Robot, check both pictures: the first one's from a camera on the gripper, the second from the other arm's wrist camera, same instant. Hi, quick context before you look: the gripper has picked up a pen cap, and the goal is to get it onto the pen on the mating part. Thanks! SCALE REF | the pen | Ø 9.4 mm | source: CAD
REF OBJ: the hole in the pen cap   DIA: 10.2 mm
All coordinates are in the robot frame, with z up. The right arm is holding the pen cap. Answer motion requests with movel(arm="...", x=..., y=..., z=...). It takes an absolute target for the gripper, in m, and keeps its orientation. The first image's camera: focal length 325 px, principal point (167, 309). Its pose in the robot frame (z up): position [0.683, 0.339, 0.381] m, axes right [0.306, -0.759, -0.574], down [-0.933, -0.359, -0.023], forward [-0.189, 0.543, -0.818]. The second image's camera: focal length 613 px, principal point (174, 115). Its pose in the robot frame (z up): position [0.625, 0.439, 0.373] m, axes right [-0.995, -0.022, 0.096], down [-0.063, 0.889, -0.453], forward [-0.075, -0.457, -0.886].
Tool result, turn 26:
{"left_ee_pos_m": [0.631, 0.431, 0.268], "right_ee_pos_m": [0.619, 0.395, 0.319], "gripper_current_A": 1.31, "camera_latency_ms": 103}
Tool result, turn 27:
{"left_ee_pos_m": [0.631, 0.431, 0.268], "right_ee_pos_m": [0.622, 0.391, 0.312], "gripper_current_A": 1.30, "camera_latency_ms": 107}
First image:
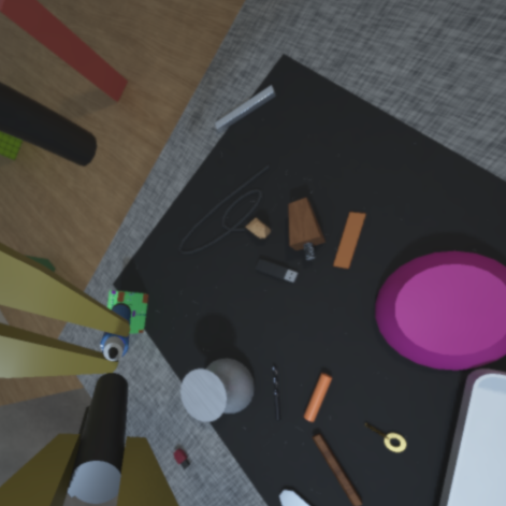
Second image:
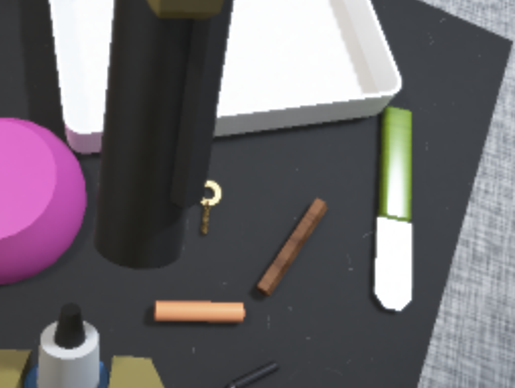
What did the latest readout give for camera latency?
107 ms
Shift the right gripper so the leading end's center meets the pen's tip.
movel(arm="right", x=0.631, y=0.400, z=0.307)
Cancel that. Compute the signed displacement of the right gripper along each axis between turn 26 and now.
[0.003, -0.004, -0.007]
